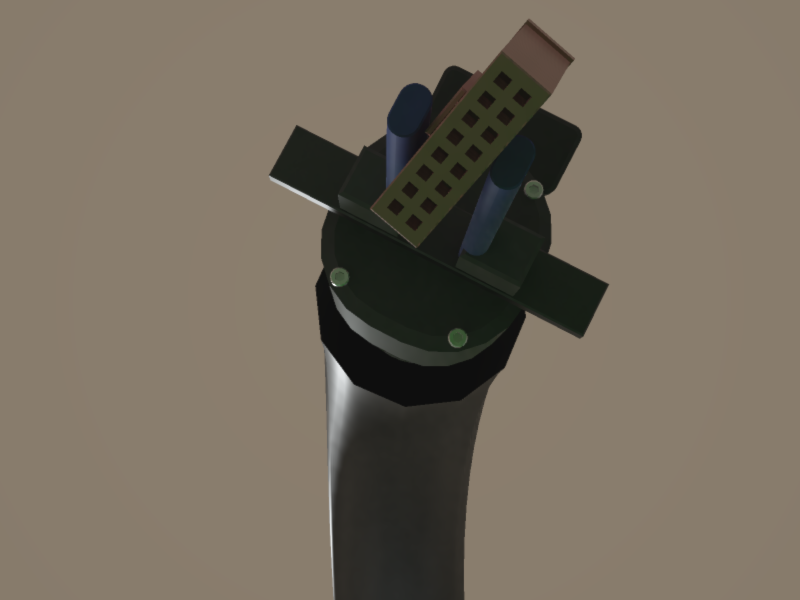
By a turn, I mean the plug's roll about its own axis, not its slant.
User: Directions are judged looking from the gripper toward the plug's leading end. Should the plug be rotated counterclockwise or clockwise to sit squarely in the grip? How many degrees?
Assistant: 14.3° clockwise

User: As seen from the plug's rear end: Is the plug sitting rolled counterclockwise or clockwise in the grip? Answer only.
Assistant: Counterclockwise
